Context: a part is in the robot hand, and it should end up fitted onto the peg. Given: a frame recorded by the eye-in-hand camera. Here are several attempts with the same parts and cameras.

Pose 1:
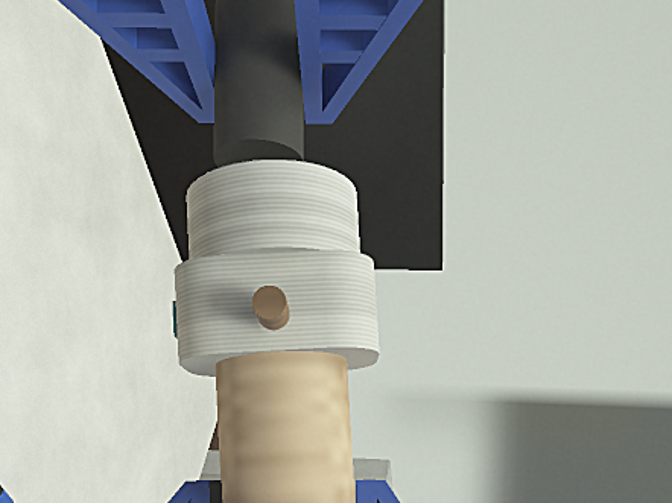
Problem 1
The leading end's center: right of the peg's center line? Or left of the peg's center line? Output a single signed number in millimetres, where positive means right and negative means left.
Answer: 2.0

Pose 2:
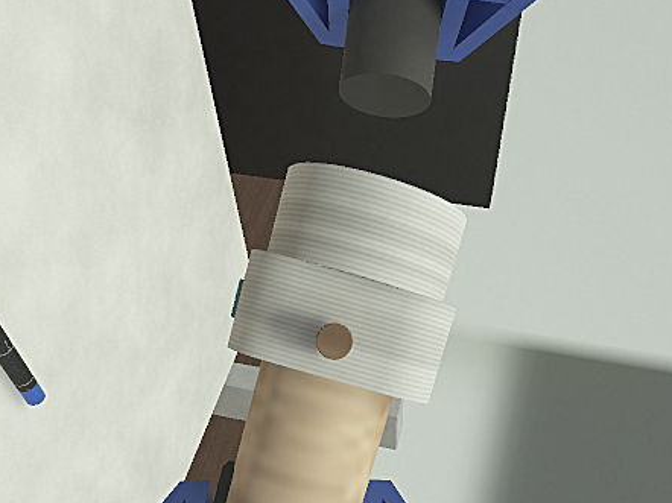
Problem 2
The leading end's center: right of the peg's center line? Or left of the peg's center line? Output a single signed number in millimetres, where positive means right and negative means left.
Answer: 0.7

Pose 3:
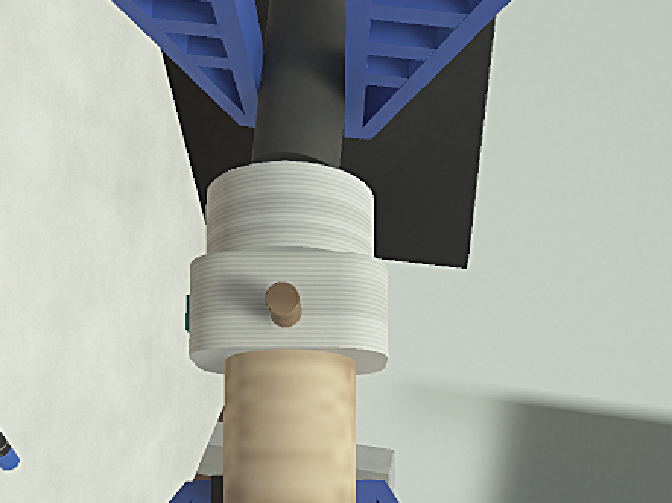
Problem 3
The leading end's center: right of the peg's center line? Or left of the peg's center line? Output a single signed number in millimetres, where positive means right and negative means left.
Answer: -0.1

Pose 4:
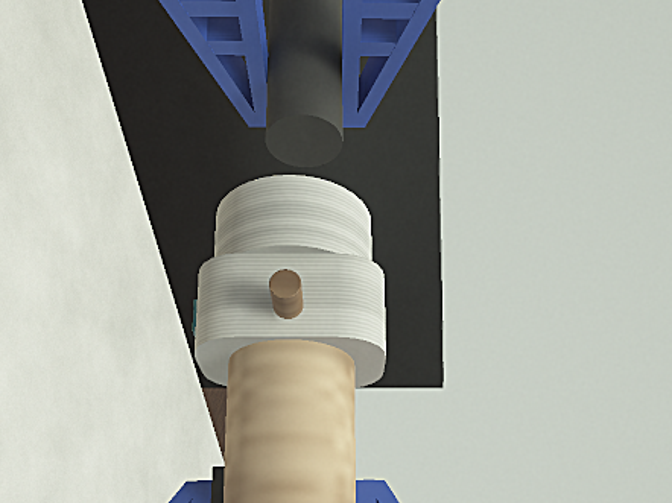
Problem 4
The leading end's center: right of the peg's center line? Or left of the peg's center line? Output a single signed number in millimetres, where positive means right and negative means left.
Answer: -1.4

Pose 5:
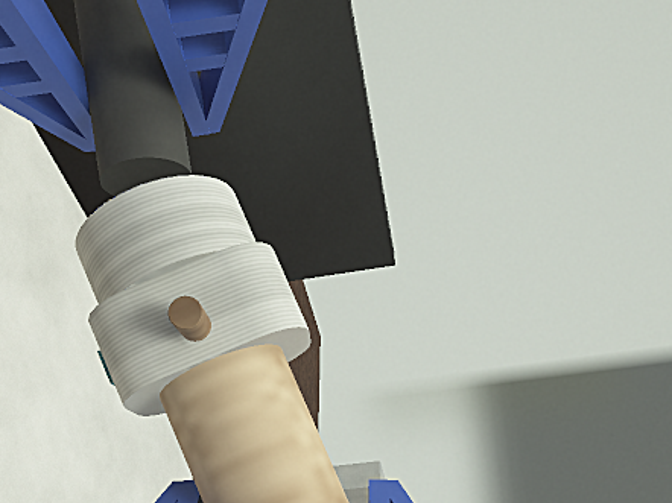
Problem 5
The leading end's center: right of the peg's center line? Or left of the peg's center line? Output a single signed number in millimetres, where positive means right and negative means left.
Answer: 0.6

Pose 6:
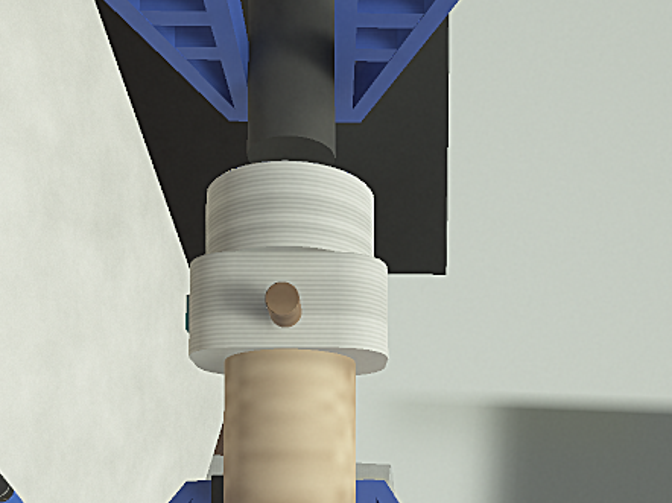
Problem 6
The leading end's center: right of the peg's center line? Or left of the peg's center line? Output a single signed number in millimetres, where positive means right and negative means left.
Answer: 0.0

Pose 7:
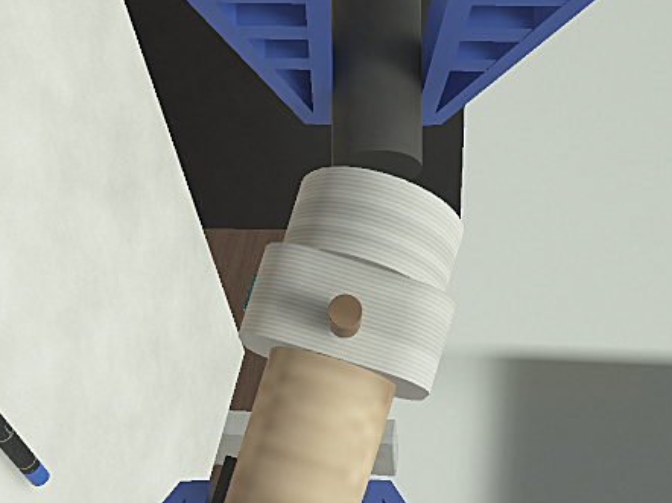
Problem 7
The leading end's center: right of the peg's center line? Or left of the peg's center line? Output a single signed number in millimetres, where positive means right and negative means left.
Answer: 0.8

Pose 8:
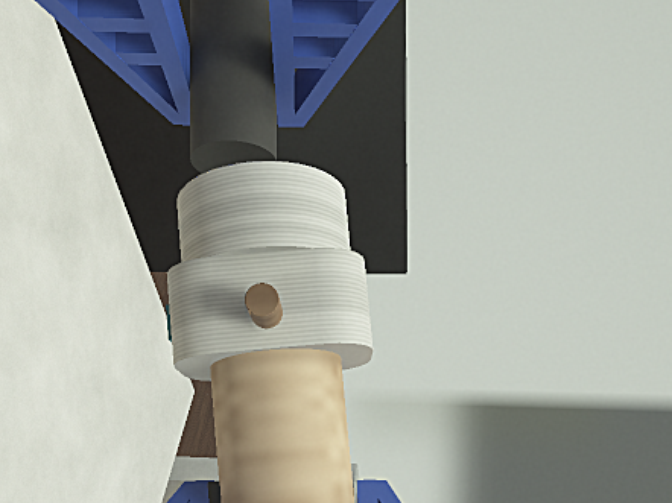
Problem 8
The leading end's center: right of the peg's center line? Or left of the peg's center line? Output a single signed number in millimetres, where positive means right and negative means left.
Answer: 4.0
